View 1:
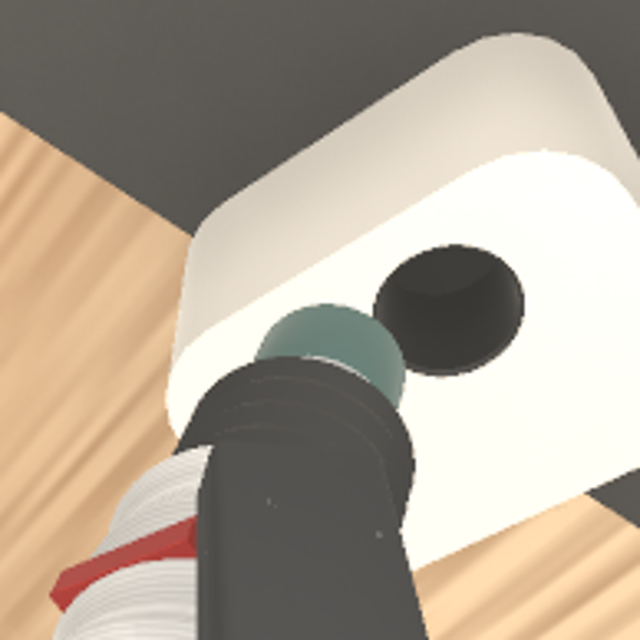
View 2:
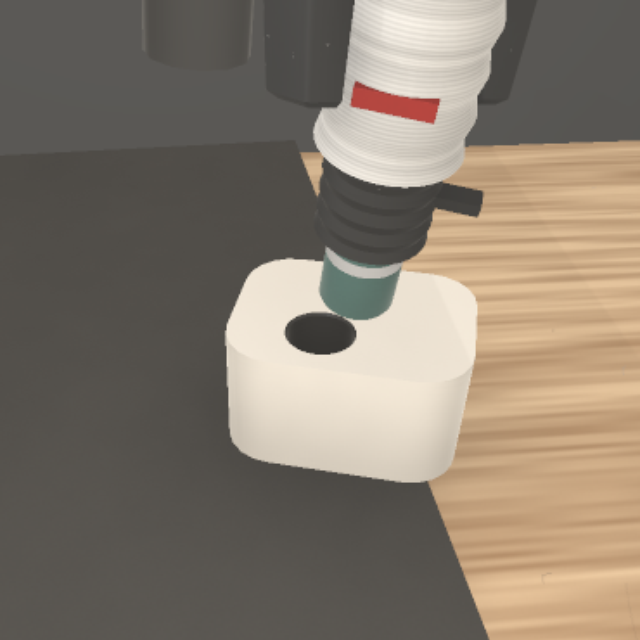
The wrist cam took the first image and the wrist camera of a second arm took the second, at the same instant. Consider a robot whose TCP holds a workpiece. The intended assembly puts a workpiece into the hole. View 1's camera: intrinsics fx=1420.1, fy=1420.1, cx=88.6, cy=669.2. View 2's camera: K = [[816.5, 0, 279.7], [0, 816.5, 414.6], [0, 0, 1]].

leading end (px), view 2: [355, 294]
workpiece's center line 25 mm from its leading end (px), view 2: [377, 193]
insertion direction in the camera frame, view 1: [0.12, -0.70, 0.70]
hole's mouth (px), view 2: [320, 332]
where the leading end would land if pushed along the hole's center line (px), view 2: [349, 366]
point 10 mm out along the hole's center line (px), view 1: [452, 362]
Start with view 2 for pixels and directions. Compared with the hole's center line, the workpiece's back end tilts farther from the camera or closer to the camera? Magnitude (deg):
9° closer
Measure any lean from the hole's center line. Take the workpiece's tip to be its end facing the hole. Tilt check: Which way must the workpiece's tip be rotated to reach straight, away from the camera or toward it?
The tip must be rotated 9° toward the camera.
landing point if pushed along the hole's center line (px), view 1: [331, 277]
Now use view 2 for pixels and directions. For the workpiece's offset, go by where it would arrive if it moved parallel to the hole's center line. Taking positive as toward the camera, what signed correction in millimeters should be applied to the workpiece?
-12 mm
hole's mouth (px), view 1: [447, 313]
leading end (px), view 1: [330, 369]
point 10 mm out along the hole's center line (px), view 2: [322, 296]
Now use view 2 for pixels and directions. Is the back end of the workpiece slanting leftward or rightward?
It slants rightward.
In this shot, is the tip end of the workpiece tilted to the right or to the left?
It's tilted to the left.
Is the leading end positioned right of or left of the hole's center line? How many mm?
7 mm right
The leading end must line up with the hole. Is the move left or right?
left
